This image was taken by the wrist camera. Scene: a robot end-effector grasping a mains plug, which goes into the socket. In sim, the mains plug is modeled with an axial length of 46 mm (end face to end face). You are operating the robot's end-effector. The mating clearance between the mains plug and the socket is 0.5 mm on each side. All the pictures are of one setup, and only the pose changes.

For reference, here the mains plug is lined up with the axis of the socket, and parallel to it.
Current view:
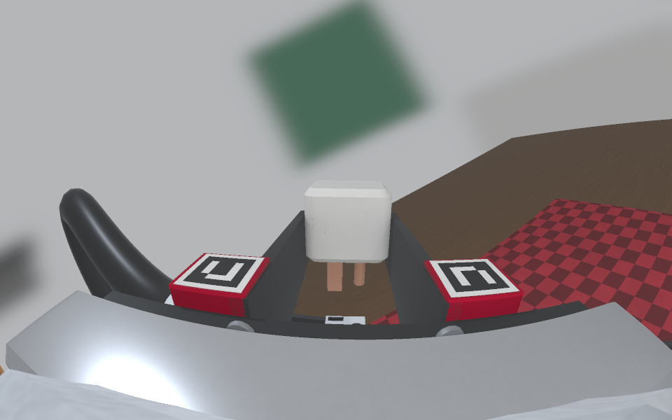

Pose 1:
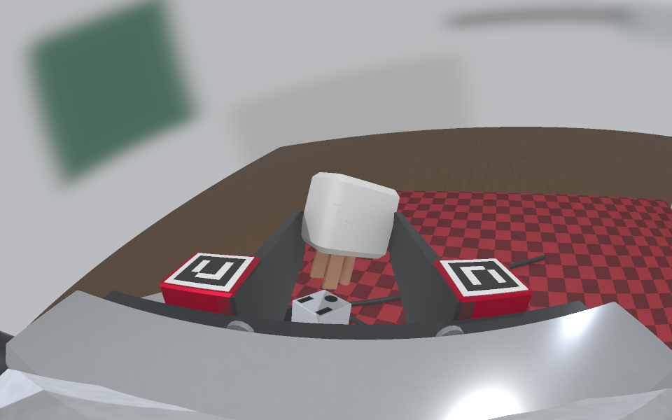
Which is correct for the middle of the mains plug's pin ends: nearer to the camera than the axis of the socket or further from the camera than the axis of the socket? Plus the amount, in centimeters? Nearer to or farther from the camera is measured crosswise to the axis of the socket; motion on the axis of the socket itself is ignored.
nearer, 0.4 cm
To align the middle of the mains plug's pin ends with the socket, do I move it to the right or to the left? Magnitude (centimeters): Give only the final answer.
left, 0.4 cm
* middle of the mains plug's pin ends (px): (332, 283)
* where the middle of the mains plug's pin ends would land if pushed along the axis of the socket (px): (329, 306)

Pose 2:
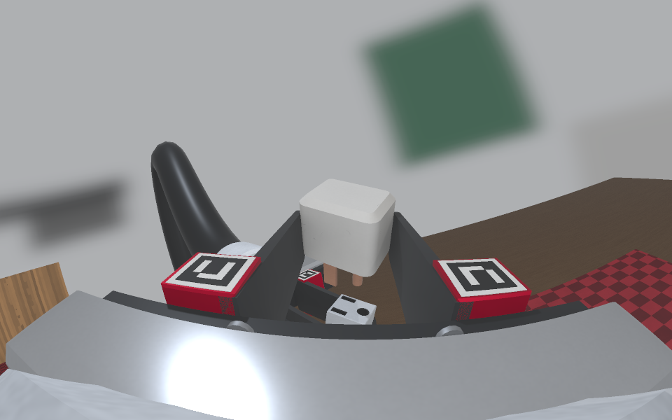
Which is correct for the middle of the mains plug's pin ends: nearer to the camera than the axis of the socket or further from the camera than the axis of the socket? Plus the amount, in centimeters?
nearer, 0.2 cm
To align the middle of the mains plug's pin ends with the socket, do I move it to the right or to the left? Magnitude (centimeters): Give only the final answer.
right, 0.6 cm
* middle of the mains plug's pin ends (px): (346, 279)
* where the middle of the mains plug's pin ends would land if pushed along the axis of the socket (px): (341, 308)

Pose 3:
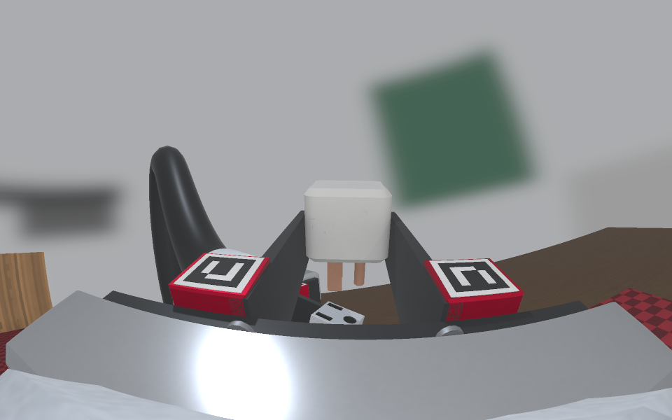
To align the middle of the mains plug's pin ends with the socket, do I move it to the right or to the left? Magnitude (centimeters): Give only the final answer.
0.0 cm
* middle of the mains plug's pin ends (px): (346, 283)
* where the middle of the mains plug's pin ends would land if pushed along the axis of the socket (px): (338, 315)

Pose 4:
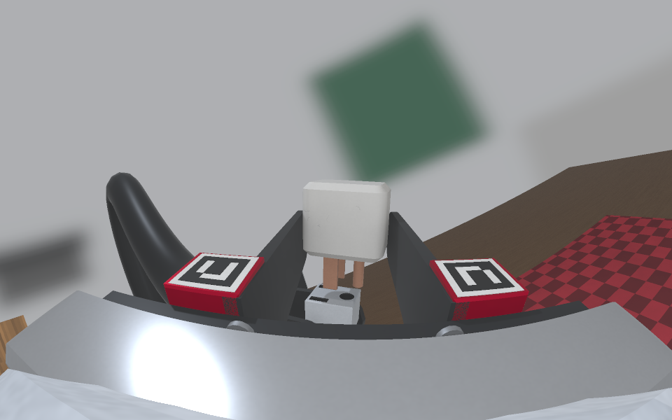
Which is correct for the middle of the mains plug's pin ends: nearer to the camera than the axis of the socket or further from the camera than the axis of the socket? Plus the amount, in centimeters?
further, 0.3 cm
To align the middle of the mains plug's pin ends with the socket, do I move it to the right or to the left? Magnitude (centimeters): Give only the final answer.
left, 0.5 cm
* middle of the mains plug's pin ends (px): (345, 284)
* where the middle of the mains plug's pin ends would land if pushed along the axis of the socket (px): (344, 291)

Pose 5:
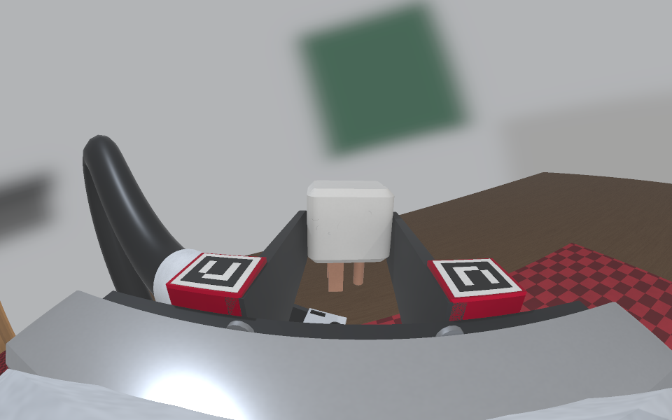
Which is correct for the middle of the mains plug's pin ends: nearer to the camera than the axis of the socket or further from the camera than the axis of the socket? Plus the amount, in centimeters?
0.0 cm
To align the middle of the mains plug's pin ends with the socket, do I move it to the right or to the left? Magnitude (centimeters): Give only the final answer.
left, 0.5 cm
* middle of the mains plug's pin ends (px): (345, 283)
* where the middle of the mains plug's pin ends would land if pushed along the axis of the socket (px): (335, 325)

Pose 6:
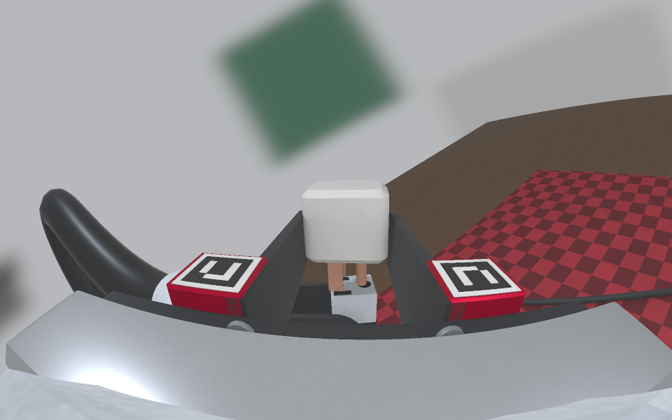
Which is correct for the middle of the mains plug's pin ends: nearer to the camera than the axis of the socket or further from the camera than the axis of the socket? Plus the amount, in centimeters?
nearer, 0.4 cm
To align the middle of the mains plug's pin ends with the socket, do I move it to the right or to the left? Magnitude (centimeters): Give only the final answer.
right, 0.2 cm
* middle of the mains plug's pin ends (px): (348, 283)
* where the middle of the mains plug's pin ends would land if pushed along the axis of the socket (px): (348, 289)

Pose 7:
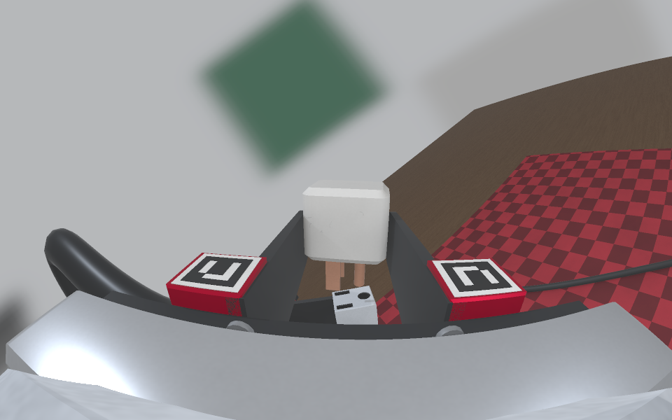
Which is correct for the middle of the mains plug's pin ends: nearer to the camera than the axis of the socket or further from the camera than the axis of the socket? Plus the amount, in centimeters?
nearer, 1.1 cm
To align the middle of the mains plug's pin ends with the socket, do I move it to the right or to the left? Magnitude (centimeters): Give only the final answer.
right, 0.2 cm
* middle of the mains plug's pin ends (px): (346, 283)
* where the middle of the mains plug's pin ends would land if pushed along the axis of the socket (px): (350, 310)
